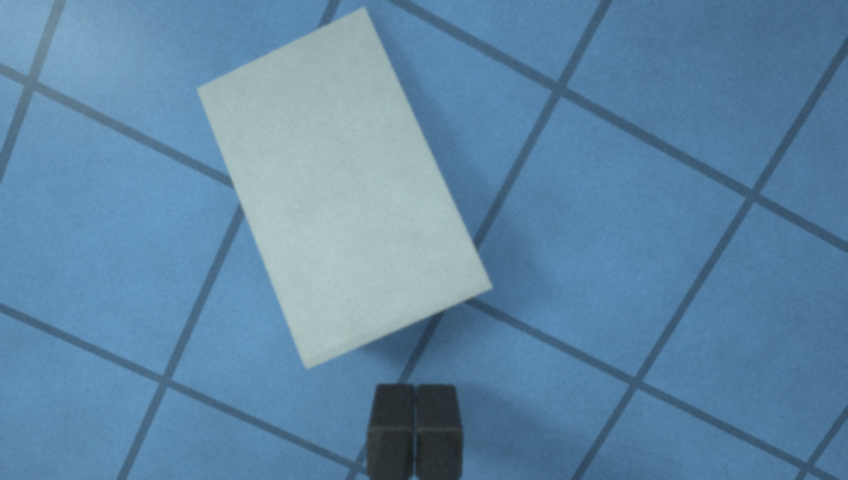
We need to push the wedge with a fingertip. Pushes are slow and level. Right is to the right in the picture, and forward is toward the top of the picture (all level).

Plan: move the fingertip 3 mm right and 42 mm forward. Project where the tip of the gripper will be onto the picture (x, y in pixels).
(430, 238)

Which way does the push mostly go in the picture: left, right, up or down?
up

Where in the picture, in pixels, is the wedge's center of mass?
(356, 215)

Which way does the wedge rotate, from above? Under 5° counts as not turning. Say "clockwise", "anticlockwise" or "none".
anticlockwise
